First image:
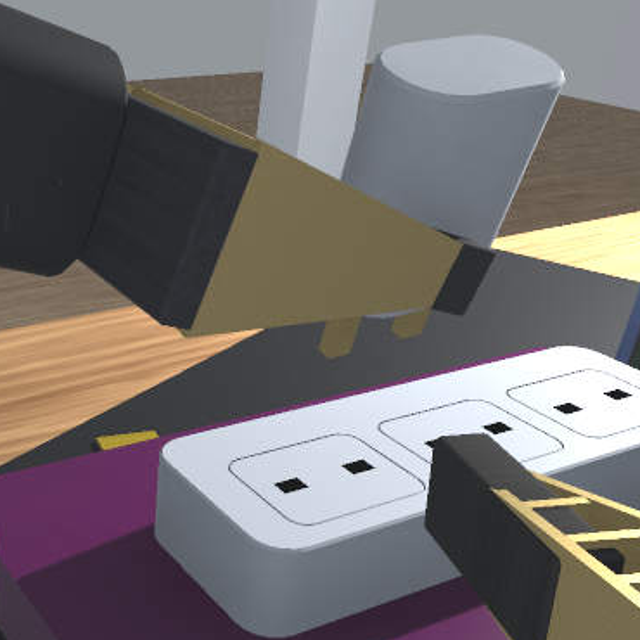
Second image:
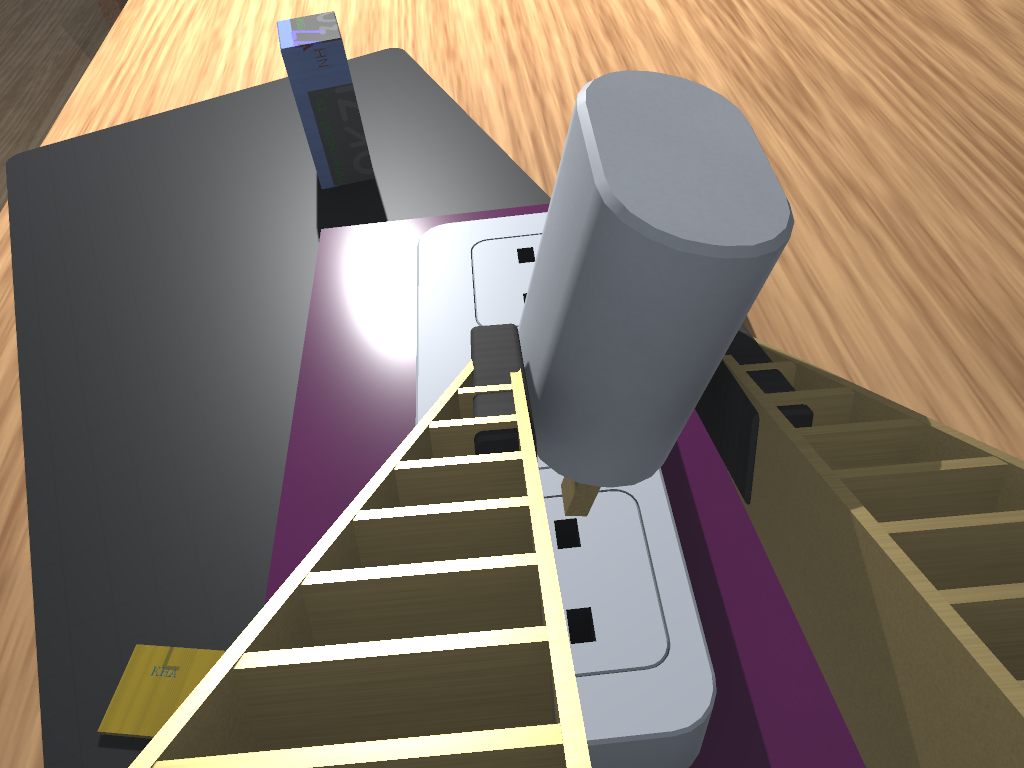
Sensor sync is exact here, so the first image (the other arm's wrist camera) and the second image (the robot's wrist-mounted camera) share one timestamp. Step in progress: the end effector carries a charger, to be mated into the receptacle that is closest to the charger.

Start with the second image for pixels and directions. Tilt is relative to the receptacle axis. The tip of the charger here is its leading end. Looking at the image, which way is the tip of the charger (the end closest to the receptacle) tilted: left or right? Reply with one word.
left
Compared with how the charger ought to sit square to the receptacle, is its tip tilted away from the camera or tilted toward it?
Away from the camera
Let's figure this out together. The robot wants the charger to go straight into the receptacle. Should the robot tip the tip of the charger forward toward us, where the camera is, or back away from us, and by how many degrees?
Forward toward us, 2 degrees.
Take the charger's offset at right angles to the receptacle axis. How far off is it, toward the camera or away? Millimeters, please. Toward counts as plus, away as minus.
-6.4 mm
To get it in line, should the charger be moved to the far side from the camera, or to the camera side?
To the camera side, 6.4 mm.
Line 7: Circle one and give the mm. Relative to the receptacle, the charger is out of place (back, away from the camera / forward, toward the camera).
Back, away from the camera, 6.4 mm
